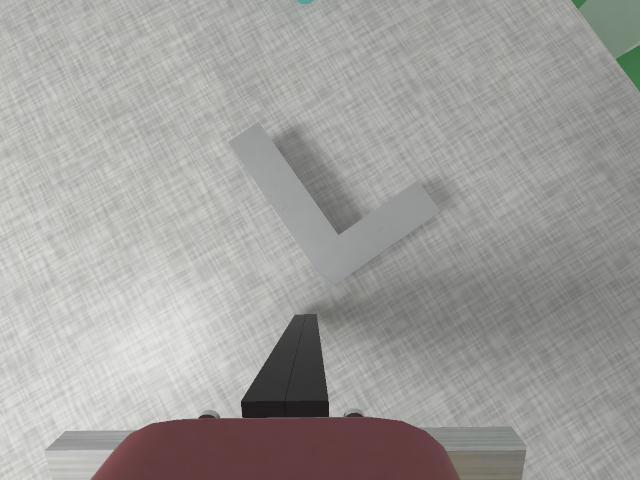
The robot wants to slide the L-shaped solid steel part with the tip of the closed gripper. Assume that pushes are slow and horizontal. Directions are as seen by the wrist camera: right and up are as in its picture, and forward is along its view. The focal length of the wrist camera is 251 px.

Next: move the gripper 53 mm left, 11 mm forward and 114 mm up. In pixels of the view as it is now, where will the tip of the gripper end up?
[220, 125]

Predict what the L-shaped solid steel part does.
It slides along with almost no turn.

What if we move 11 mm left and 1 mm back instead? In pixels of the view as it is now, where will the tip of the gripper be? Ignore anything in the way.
[287, 318]
